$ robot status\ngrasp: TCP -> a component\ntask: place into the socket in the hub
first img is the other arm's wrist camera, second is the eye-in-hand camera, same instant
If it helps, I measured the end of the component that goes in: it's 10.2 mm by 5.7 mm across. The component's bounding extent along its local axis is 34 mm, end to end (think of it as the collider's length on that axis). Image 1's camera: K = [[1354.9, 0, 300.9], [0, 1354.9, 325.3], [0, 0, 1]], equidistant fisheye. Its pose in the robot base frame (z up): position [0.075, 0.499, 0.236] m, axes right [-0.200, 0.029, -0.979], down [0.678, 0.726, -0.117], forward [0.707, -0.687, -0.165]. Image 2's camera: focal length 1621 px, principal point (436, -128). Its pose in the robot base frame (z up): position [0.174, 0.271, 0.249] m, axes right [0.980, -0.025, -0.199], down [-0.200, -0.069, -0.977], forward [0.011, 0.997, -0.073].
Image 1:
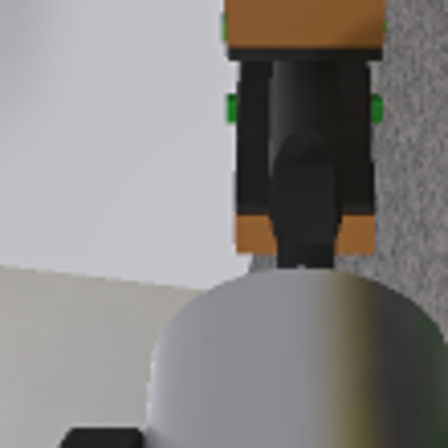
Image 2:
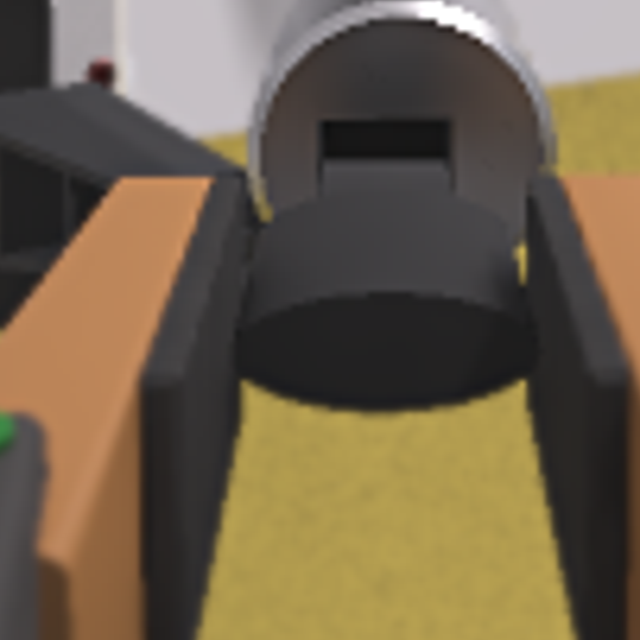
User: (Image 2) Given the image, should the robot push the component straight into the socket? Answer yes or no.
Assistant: Yes. It's lined up and straight, so guide it straight in.
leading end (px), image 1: (305, 280)
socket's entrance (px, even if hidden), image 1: (306, 355)
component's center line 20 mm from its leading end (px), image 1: (305, 153)
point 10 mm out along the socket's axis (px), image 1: (305, 280)
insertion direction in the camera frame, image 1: [0.00, 0.72, -0.69]
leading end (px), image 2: (385, 193)
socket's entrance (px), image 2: (386, 161)
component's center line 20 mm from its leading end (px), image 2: (385, 277)
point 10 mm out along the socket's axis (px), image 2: (386, 194)
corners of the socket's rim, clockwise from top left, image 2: (321, 122), (451, 121), (450, 199), (321, 200)
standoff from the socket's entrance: 9.9 mm
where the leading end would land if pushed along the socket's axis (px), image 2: (385, 161)
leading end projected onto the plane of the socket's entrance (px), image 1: (306, 355)
